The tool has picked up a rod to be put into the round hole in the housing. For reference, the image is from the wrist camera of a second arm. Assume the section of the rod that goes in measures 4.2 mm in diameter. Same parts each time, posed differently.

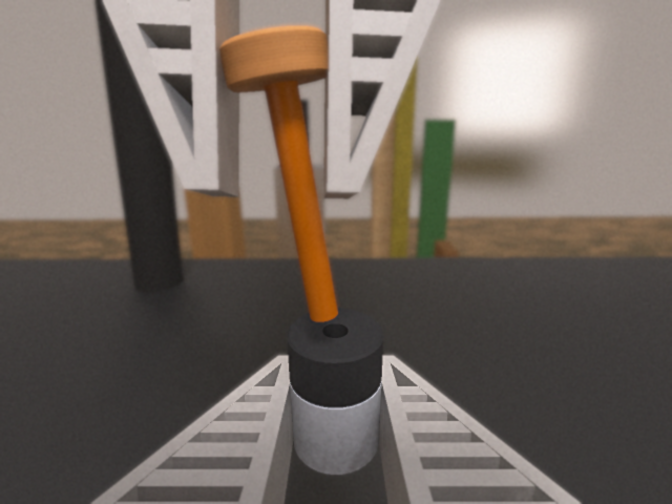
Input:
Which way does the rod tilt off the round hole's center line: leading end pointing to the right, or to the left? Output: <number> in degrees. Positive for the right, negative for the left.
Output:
9

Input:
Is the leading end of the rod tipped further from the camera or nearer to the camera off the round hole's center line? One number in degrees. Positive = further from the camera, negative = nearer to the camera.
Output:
-2
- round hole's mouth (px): [335, 330]
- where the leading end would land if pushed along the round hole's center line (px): [324, 352]

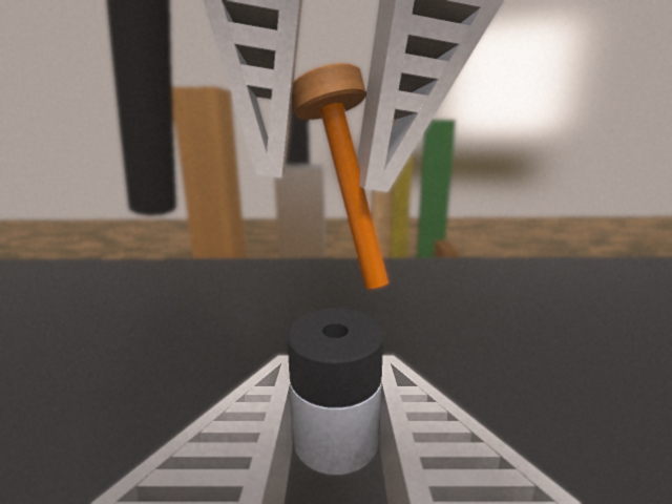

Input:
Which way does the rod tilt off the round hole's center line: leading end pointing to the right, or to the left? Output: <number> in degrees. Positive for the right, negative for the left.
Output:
15

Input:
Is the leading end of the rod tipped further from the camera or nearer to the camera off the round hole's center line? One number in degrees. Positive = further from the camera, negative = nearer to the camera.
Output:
-15
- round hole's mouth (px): [335, 330]
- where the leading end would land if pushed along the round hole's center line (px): [376, 313]

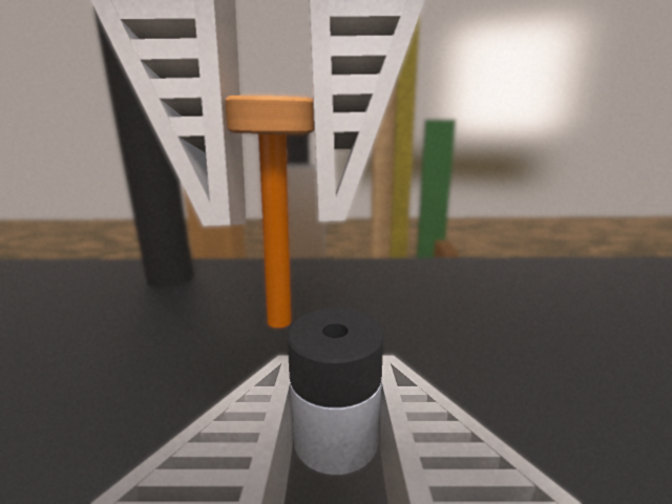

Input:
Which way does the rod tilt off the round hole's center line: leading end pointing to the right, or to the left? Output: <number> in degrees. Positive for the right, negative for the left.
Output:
-1

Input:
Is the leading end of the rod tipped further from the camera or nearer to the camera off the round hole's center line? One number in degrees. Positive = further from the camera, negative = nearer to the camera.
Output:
-1
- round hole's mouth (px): [335, 330]
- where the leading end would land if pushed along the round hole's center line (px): [279, 322]

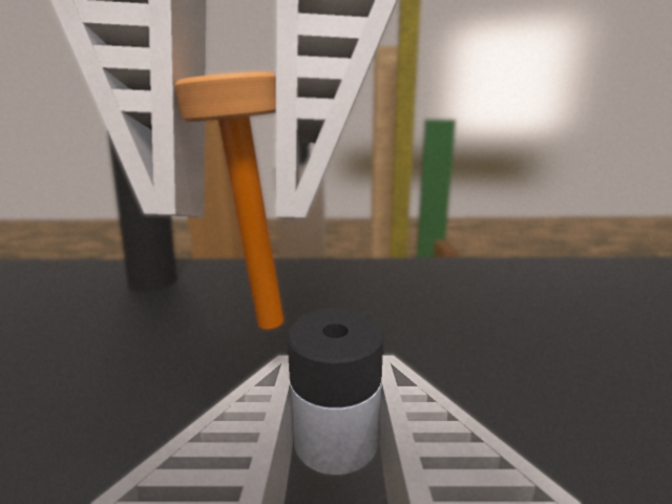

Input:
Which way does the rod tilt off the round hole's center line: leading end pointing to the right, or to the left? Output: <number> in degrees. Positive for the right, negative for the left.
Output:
5

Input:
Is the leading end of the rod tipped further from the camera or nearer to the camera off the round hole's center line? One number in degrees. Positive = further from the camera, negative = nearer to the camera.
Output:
1
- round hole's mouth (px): [335, 330]
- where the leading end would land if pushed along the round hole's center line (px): [271, 335]

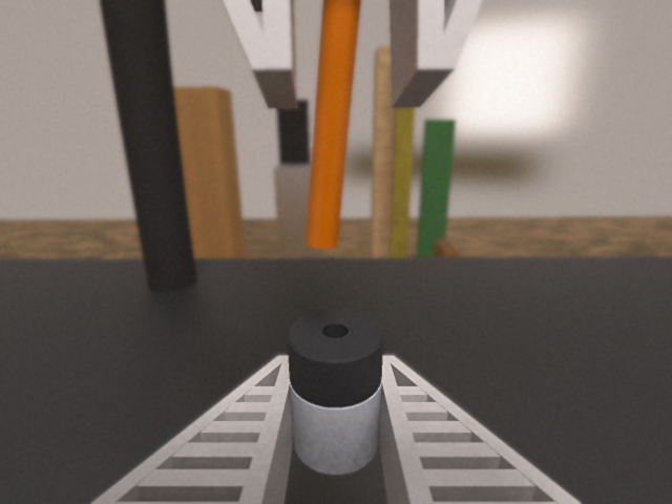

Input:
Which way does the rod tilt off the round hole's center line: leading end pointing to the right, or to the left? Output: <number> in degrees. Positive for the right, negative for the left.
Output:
-6

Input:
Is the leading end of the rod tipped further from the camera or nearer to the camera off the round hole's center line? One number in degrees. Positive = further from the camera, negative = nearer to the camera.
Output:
-5
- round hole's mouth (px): [335, 330]
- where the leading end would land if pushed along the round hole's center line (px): [323, 365]

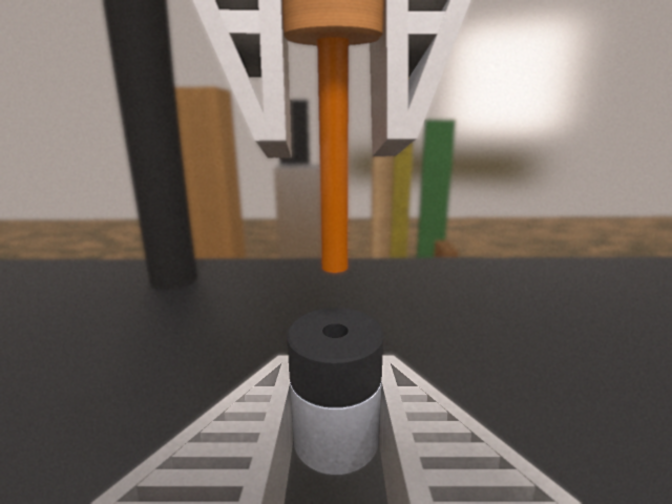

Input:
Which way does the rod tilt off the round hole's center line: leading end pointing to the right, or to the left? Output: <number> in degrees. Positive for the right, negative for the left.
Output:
0

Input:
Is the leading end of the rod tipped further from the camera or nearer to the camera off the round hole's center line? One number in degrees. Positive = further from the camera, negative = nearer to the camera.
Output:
0
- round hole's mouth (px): [335, 330]
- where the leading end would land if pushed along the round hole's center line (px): [335, 330]

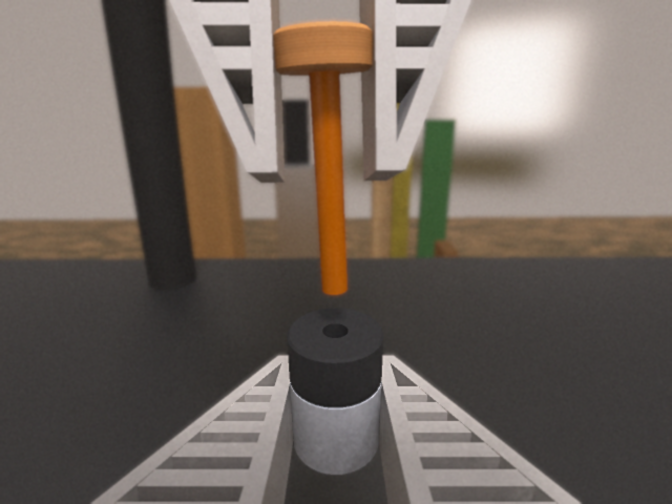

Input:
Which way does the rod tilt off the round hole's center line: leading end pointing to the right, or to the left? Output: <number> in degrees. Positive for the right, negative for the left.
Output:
2

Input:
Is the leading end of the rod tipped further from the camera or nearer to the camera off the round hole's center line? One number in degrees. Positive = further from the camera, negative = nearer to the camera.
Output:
0
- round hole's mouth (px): [335, 330]
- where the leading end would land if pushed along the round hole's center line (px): [335, 331]
